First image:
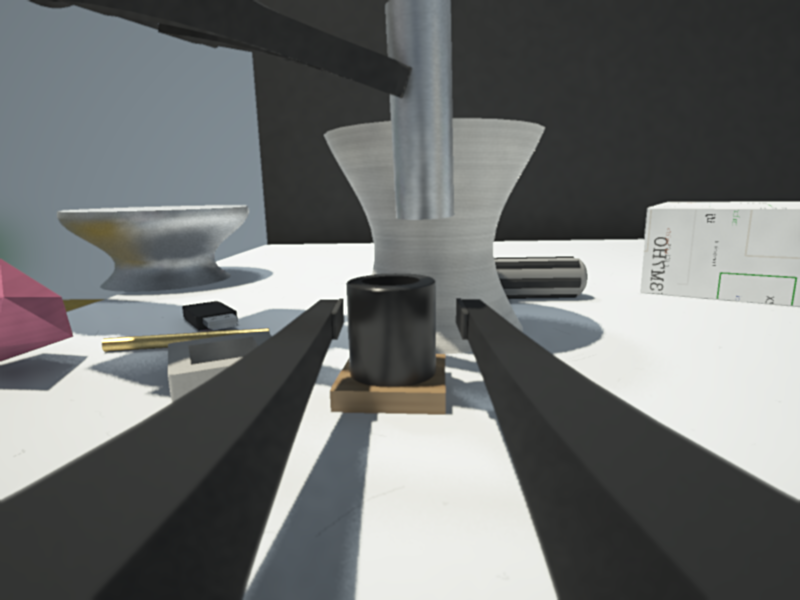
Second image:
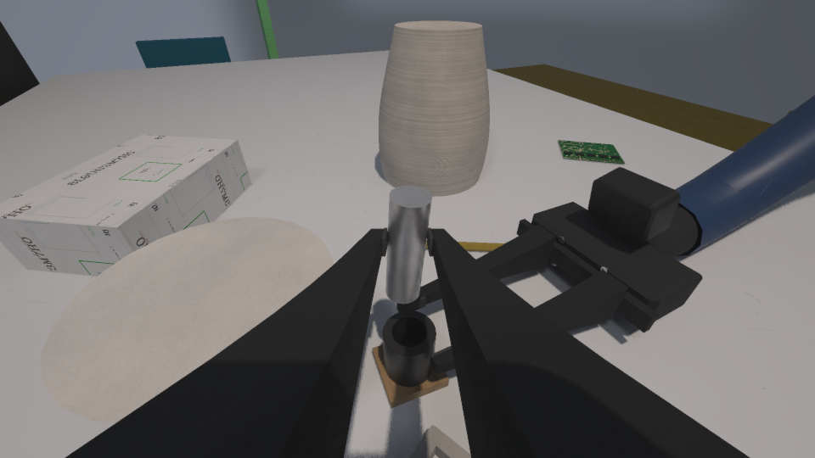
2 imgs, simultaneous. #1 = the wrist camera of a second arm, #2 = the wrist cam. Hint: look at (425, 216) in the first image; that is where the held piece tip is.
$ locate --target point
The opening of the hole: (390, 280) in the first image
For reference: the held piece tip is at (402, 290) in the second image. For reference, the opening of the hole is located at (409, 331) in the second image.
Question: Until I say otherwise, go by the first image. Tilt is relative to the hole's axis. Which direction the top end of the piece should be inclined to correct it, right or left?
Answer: It should be inclined to the right.
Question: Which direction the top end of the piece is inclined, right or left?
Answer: It is inclined to the left.
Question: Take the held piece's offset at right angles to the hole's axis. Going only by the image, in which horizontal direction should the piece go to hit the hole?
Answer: Leftward
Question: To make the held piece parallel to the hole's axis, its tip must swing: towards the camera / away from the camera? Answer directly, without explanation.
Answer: Towards
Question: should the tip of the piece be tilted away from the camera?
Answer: no
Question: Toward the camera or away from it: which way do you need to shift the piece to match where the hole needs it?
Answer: Away
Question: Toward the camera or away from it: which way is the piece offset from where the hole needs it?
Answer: Toward
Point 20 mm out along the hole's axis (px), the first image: (389, 215)
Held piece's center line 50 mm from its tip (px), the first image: (418, 29)
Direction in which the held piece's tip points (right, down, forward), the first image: [0.05, 0.96, 0.28]
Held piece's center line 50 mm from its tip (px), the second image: (409, 208)
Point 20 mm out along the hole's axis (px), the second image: (409, 306)
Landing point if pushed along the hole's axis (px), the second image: (403, 315)
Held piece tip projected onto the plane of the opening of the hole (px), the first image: (425, 280)
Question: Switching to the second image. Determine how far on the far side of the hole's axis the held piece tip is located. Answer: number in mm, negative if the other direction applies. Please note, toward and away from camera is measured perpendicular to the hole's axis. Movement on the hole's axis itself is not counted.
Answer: 10.4
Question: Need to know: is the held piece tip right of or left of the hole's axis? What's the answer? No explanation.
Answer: Left
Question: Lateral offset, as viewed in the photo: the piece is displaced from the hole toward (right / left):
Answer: Left
